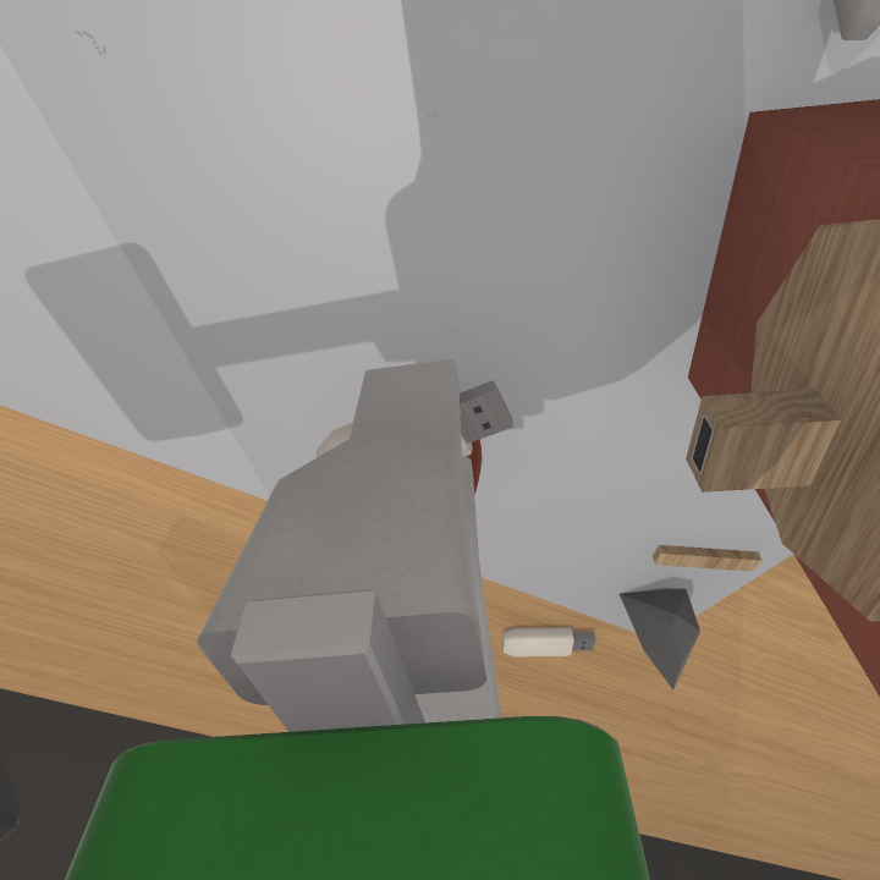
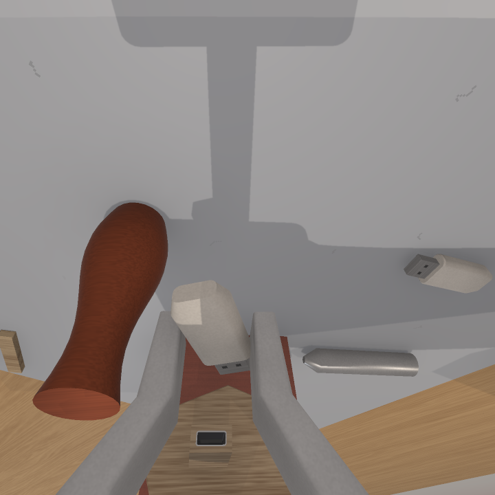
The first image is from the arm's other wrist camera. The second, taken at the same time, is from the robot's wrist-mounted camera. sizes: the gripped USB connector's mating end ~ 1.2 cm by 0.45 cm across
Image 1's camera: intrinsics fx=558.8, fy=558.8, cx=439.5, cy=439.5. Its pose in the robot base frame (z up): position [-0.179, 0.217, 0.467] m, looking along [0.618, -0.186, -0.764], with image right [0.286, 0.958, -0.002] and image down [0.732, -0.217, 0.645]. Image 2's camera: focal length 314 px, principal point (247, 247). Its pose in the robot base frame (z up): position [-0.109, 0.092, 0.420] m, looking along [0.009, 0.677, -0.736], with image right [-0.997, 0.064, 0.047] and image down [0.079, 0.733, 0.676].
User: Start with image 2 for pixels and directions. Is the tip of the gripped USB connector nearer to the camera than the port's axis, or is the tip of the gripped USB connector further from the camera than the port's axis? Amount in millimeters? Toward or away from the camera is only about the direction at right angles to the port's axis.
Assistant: further, 13 mm

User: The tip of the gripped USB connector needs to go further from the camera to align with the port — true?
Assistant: no

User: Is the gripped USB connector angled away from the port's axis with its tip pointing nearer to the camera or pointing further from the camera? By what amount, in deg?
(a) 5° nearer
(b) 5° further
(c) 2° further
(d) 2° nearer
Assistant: b

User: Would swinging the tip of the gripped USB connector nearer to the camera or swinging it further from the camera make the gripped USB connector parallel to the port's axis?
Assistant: nearer
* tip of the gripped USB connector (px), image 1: (504, 403)
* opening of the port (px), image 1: (702, 444)
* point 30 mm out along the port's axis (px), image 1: (565, 453)
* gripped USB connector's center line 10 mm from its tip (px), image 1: (465, 418)
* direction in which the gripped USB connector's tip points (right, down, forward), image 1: [0.90, -0.33, -0.28]
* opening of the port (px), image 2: (211, 438)
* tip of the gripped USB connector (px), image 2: (235, 367)
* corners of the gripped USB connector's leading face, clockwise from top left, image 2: (220, 364), (250, 359), (250, 370), (220, 375)
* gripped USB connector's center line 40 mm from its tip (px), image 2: (203, 307)
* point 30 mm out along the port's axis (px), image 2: (216, 412)
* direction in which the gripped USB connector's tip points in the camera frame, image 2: [0.22, 0.71, 0.67]
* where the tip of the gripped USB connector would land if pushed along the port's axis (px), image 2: (225, 410)
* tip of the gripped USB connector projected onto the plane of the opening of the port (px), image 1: (689, 390)

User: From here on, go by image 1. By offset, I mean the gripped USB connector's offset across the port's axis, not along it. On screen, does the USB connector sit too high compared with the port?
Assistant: Yes

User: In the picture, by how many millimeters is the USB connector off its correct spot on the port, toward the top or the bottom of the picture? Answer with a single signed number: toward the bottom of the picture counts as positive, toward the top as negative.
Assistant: -12 mm
